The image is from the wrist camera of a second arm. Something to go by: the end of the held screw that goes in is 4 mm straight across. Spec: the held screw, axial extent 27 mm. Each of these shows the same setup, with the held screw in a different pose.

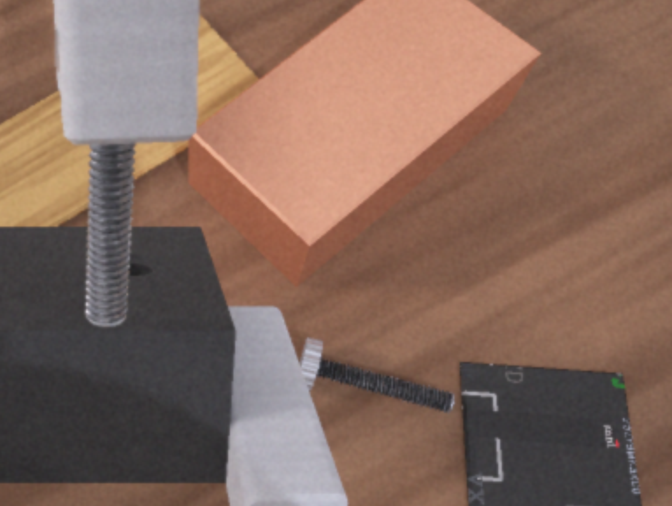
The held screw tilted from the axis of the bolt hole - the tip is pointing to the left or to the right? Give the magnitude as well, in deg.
left, 2°

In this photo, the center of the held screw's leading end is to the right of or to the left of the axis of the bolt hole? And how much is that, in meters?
left, 0.0024 m

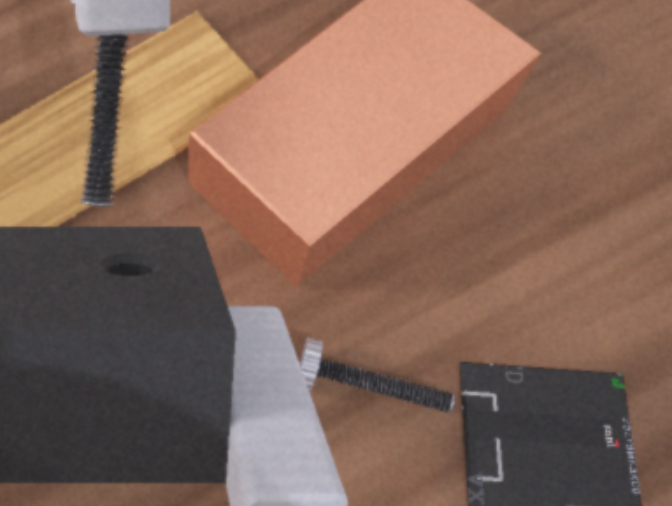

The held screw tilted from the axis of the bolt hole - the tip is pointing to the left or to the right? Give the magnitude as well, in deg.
left, 5°

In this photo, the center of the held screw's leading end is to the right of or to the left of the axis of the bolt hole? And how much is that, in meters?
left, 0.0038 m

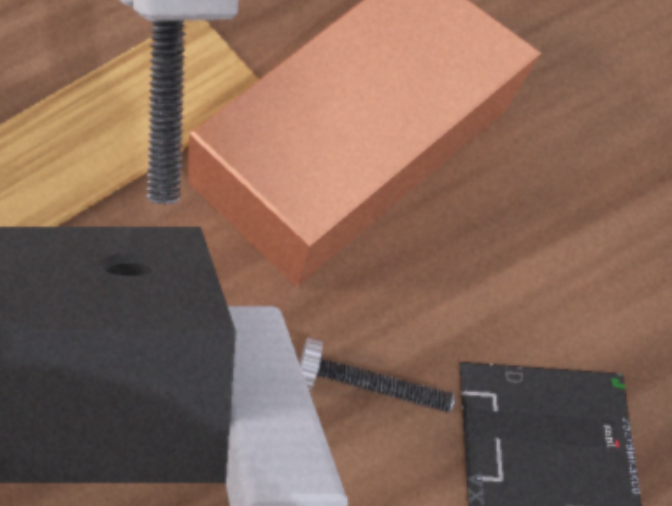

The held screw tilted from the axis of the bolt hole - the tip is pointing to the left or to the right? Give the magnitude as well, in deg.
0°

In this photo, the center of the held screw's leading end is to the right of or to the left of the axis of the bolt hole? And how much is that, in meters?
right, 0.0038 m

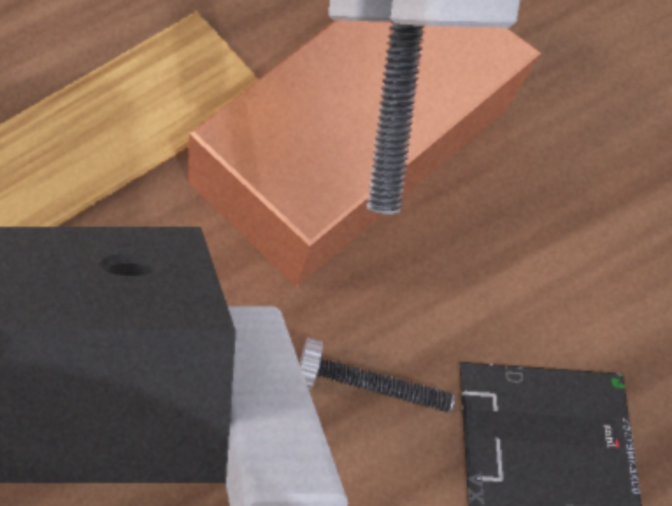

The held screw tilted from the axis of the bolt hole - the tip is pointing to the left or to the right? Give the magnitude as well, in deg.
0°

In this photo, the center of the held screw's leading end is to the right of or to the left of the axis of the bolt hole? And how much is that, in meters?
right, 0.0288 m

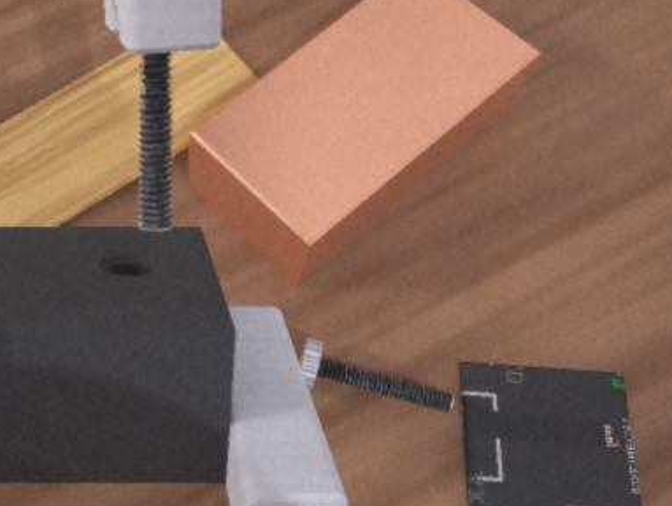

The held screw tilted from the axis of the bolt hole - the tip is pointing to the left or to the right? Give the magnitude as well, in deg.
right, 1°

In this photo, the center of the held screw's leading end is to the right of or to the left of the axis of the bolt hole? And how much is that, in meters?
right, 0.0029 m

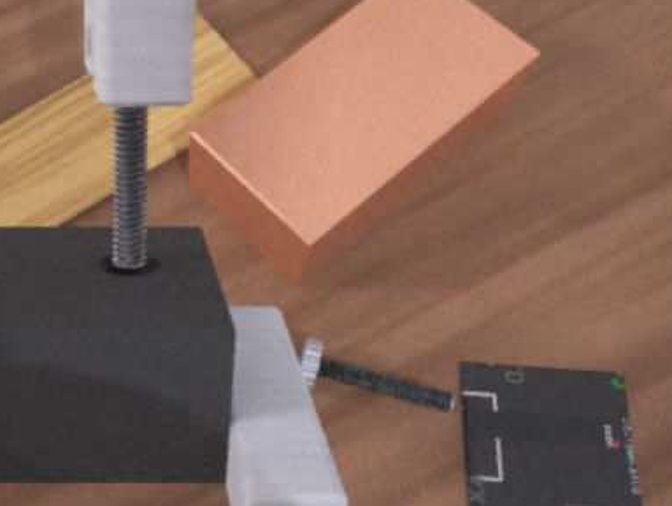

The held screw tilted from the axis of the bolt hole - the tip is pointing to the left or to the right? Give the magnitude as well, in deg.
0°

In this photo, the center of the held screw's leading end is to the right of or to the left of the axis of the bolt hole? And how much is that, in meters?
0.0000 m

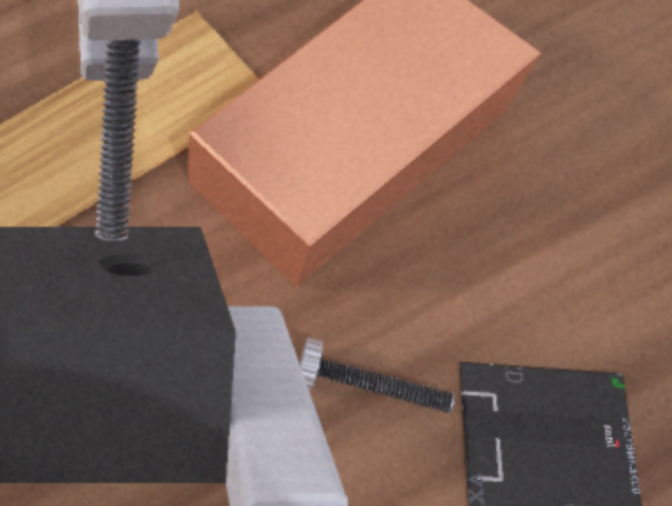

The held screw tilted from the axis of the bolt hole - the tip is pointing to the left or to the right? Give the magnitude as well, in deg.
left, 3°

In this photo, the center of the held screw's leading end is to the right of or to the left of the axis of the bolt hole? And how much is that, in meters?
left, 0.0021 m

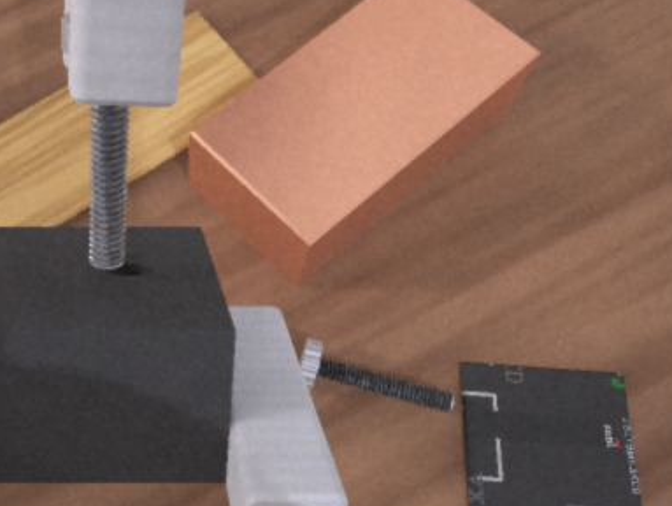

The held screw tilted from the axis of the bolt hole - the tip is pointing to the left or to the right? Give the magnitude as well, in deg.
left, 1°

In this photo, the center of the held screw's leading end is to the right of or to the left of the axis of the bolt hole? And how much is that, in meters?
left, 0.0026 m
